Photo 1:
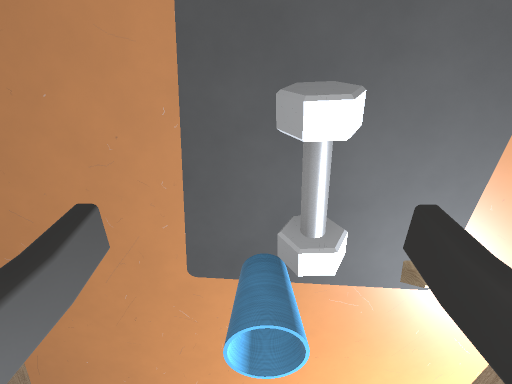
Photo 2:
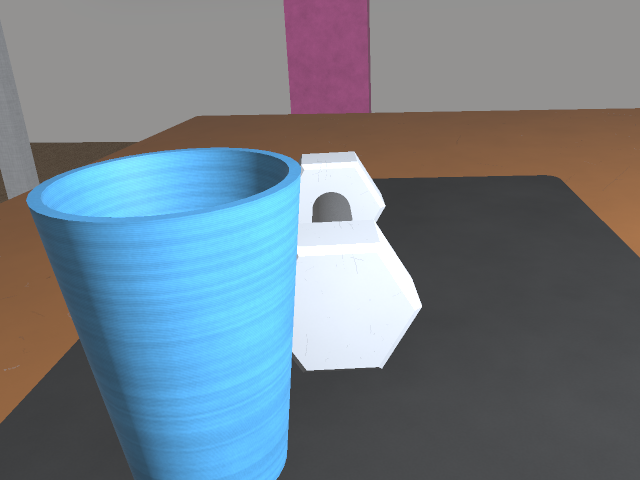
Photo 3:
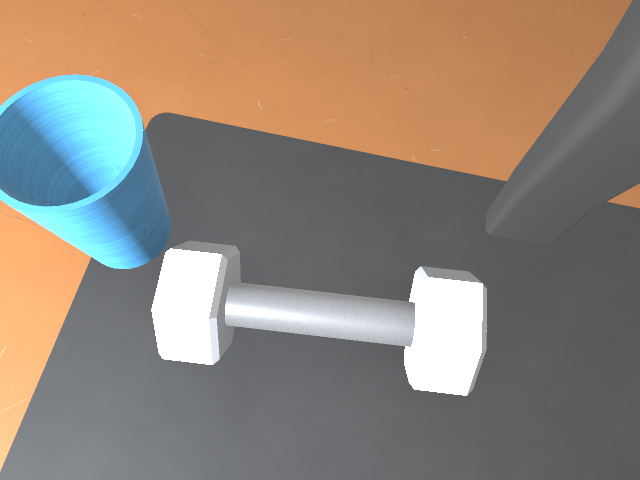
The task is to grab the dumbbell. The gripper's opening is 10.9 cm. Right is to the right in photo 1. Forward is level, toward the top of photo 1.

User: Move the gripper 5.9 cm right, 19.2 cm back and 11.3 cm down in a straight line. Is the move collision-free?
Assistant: No.
